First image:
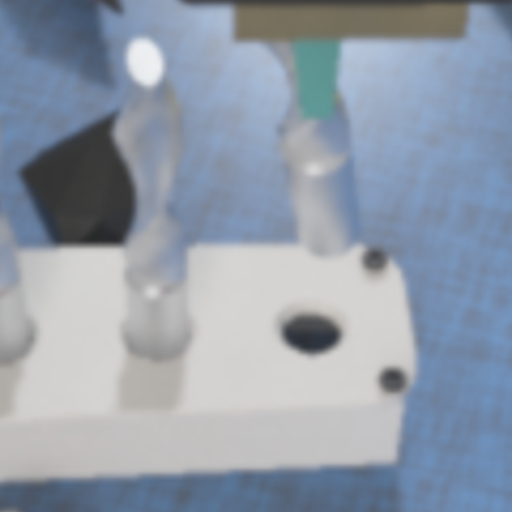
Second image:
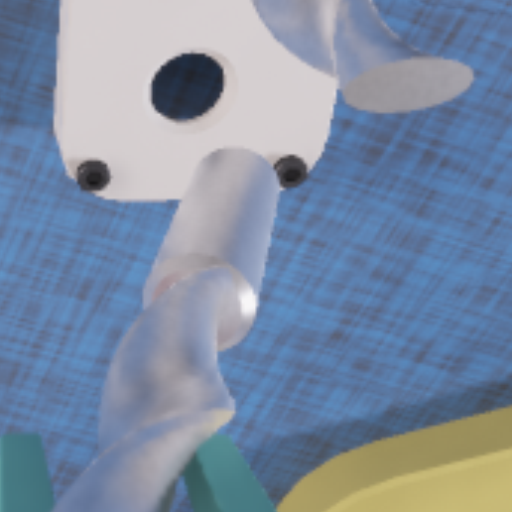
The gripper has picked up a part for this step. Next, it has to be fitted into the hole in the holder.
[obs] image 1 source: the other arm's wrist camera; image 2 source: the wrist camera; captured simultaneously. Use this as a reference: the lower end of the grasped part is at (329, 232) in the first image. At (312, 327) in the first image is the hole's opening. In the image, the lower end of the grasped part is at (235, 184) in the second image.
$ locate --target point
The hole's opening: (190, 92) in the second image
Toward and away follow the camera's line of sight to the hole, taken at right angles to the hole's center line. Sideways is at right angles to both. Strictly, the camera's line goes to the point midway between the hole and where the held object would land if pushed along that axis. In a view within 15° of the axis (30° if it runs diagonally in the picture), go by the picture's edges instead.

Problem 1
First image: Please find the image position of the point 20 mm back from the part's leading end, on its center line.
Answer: (322, 188)

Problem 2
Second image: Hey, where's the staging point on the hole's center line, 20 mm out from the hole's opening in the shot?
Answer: (224, 149)

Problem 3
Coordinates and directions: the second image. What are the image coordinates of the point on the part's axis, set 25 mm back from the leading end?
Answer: (213, 255)

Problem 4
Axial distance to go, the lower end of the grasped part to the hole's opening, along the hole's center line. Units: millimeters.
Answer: 26.8 mm

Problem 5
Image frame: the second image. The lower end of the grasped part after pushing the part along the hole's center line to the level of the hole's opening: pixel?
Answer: (187, 103)

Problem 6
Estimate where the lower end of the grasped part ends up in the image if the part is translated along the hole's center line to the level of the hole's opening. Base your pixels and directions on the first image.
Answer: (322, 328)

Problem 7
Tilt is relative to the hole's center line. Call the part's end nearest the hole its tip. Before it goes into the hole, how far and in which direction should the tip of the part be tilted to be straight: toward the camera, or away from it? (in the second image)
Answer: 19° toward the camera

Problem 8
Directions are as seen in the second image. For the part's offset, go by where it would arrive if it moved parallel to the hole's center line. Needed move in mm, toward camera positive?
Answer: 1.6 mm

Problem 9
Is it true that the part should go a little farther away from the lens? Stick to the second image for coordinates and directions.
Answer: No

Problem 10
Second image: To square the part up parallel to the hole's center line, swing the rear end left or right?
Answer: Right

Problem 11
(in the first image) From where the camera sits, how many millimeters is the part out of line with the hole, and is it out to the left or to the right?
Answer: 2.0 mm, to the right
